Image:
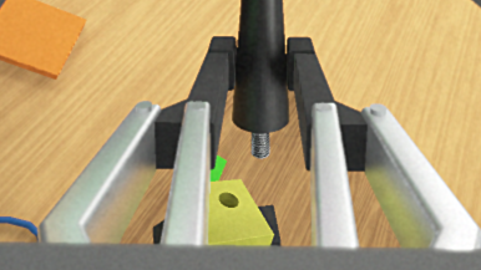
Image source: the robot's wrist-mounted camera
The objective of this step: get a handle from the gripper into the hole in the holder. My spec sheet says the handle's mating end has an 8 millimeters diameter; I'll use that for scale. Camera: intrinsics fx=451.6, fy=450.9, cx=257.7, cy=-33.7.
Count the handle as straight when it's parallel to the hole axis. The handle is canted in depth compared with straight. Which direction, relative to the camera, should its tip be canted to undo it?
Toward the camera
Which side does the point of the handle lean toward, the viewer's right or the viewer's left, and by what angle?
The viewer's right, 16°
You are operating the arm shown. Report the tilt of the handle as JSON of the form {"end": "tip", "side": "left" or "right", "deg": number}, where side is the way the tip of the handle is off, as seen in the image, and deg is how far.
{"end": "tip", "side": "right", "deg": 16}
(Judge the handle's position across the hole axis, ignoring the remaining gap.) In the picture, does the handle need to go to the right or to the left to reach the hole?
It needs to go to the left.
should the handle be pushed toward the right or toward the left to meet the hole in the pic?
toward the left
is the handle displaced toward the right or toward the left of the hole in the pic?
toward the right
